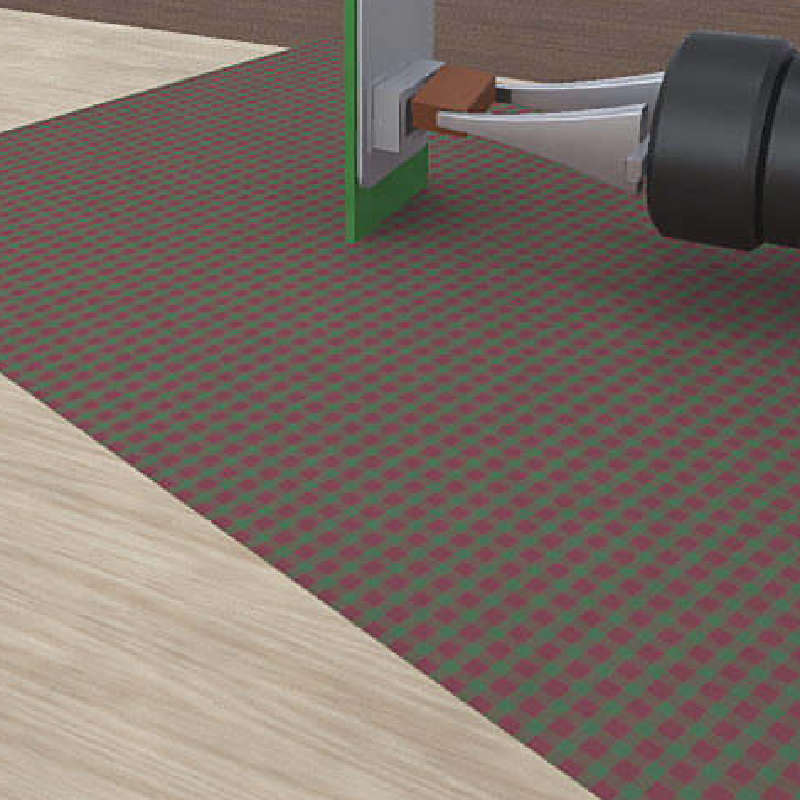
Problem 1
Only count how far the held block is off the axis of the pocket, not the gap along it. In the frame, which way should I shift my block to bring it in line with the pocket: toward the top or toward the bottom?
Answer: bottom

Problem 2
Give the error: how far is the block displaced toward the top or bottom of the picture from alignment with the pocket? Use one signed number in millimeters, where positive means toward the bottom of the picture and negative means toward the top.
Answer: -5.2 mm

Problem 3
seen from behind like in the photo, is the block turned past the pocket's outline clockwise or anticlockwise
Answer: anticlockwise

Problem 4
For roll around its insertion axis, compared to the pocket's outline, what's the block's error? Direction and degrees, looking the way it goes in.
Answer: Counterclockwise 13°

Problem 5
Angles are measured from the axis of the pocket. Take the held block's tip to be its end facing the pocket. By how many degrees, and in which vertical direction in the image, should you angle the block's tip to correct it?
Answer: 2° down

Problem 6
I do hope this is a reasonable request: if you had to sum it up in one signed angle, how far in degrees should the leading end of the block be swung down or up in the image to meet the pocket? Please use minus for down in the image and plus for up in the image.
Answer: -2°

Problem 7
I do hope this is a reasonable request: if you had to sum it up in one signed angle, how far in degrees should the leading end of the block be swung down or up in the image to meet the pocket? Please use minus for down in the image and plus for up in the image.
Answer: -2°

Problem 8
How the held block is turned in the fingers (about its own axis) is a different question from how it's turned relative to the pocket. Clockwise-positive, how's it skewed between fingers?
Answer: -13°

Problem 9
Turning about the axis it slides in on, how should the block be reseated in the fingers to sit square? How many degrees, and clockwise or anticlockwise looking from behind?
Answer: 13 degrees clockwise

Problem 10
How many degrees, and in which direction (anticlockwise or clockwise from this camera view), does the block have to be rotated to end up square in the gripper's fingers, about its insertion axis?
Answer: 13°, clockwise
